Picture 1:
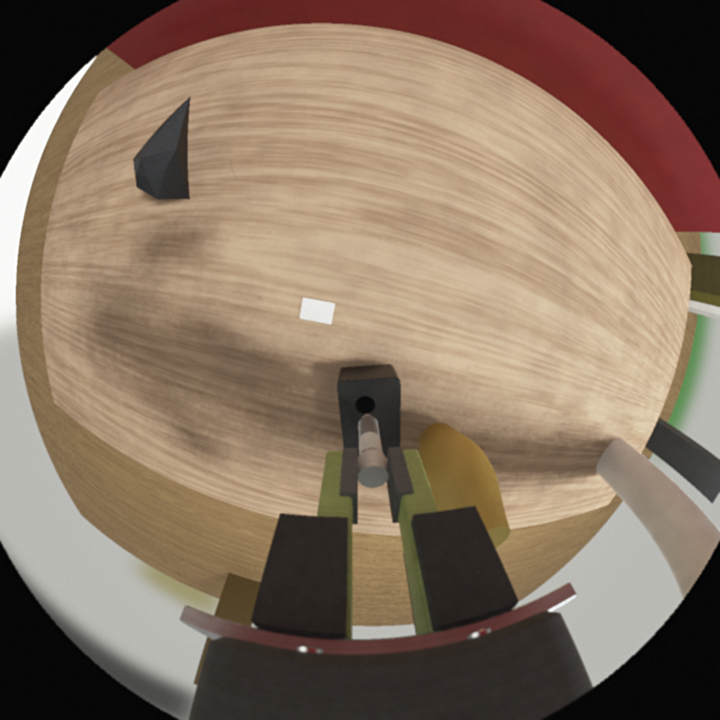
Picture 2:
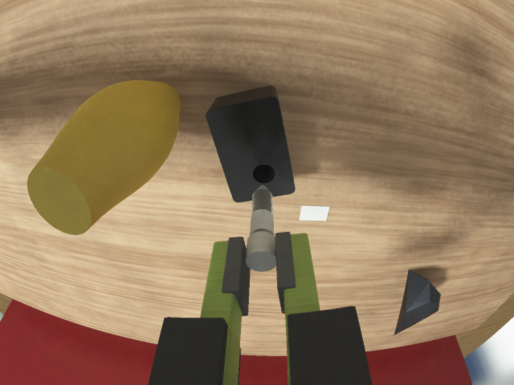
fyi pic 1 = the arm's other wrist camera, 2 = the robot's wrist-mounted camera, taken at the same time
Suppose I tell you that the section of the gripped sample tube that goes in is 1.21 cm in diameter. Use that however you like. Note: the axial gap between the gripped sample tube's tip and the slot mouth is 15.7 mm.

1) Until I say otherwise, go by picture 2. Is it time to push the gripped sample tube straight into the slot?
Yes. It's lined up and straight, so slide it straight in.
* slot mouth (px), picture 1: (365, 405)
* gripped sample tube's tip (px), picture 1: (367, 415)
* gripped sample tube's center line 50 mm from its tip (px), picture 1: (371, 463)
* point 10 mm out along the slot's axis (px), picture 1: (365, 411)
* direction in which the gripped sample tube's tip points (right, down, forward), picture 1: [-0.02, -0.28, 0.96]
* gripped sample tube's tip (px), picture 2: (262, 187)
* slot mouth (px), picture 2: (263, 174)
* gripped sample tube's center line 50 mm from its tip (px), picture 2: (261, 245)
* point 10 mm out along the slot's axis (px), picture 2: (263, 182)
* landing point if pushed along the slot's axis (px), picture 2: (262, 174)
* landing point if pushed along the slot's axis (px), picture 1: (366, 405)
